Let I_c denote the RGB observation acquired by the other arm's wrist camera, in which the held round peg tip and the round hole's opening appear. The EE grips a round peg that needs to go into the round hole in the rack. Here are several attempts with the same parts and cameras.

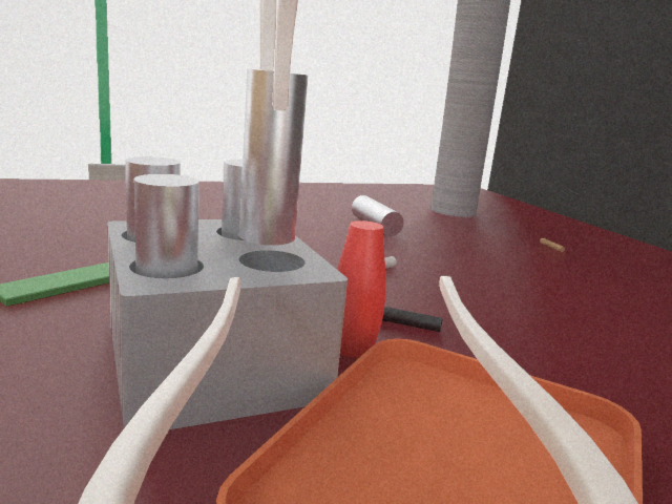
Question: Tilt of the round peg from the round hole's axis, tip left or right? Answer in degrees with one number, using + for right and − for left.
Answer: 0

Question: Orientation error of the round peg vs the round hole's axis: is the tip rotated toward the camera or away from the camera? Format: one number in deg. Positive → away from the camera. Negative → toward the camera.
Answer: 1
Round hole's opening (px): (272, 260)
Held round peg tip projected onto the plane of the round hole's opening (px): (265, 260)

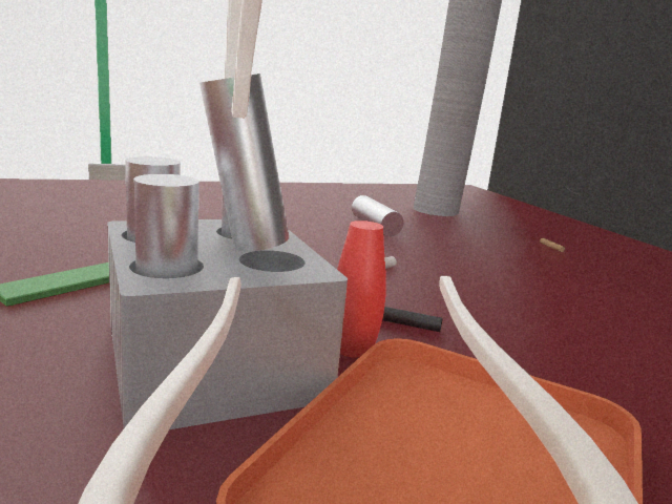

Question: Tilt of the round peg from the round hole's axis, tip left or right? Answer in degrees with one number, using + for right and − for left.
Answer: 13

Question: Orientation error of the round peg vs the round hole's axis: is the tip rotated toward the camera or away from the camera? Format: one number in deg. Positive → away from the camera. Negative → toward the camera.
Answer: 0
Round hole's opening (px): (272, 260)
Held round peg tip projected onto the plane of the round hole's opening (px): (260, 261)

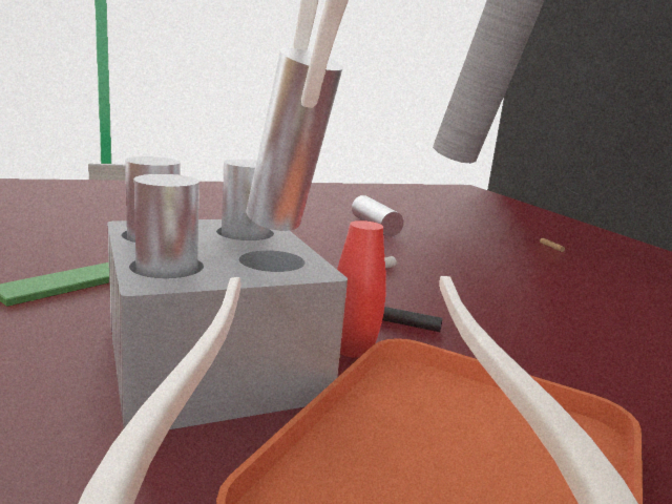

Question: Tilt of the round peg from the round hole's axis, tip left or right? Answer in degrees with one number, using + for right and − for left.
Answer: -9

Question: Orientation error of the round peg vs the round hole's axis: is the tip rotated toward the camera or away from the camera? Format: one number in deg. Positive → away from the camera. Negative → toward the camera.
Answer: 14
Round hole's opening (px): (272, 260)
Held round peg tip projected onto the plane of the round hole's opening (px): (271, 258)

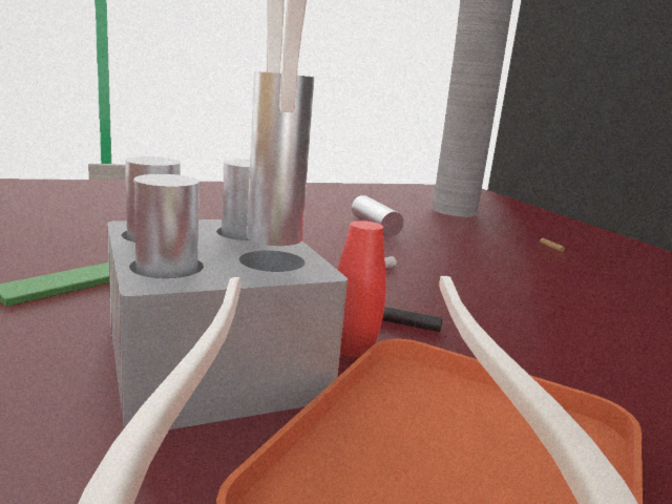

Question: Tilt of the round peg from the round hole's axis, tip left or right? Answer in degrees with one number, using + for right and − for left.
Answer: 0

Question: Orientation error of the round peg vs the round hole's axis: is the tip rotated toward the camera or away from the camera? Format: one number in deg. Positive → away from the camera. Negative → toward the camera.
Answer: 0
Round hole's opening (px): (272, 260)
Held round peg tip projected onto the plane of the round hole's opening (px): (273, 260)

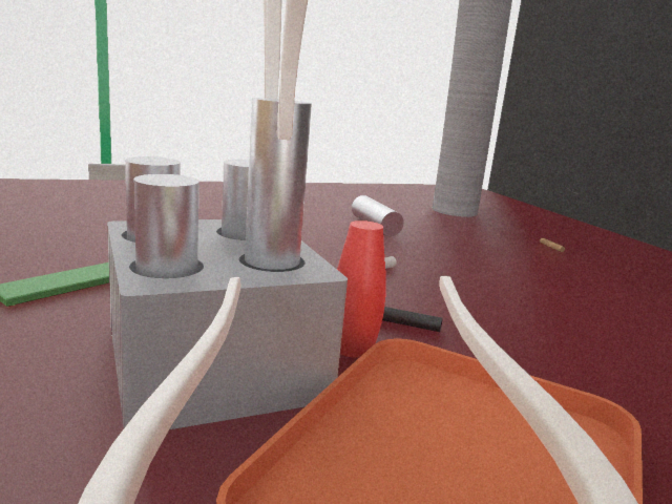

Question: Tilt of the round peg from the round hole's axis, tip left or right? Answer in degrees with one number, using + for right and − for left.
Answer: 0

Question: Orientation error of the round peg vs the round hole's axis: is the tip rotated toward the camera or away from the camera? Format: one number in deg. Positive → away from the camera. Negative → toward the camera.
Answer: 0
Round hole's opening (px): (272, 260)
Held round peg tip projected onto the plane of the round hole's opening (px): (272, 260)

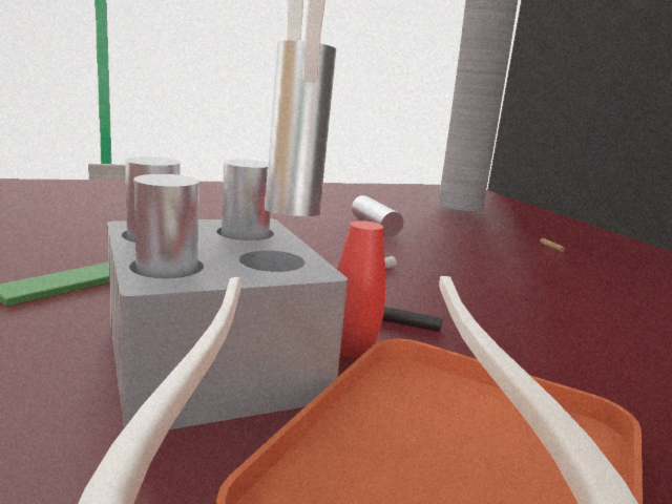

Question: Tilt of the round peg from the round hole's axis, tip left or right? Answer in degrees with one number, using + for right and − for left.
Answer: -1

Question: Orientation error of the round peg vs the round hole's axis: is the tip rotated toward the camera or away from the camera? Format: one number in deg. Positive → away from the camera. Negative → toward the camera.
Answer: -5
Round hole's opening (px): (272, 260)
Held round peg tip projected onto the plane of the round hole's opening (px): (288, 260)

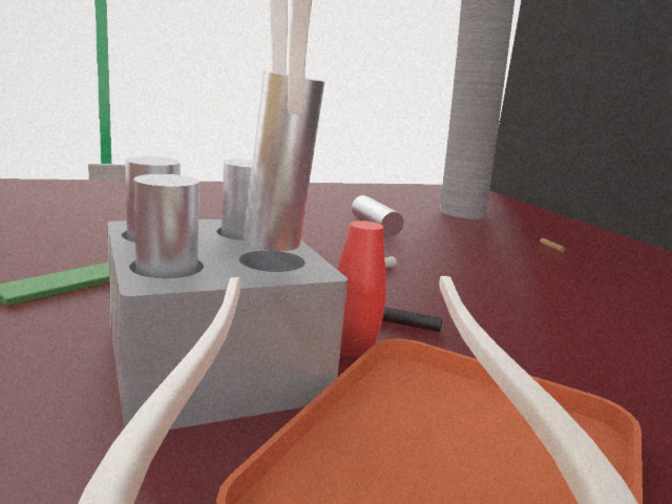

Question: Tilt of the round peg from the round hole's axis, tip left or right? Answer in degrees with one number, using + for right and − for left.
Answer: -4

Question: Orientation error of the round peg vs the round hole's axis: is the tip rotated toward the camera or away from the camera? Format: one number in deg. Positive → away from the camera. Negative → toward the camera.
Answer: 2
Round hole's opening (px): (272, 260)
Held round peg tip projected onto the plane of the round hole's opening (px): (270, 263)

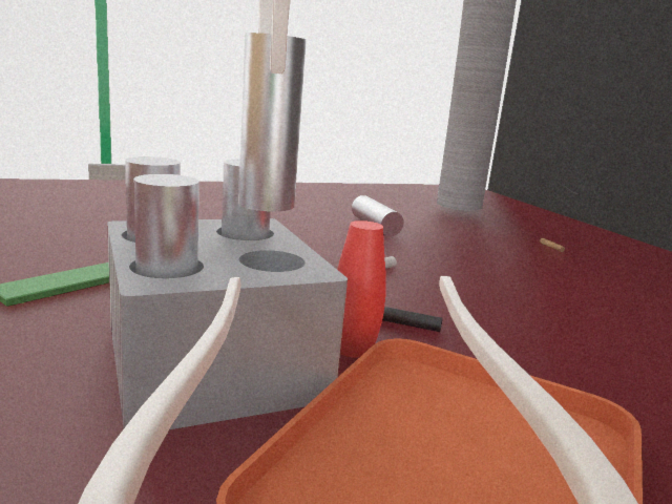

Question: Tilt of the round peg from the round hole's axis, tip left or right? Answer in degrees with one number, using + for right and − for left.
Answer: 0

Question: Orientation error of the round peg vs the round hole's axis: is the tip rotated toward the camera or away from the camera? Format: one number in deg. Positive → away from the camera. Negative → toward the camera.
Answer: 0
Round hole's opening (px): (272, 260)
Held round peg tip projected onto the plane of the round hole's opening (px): (263, 257)
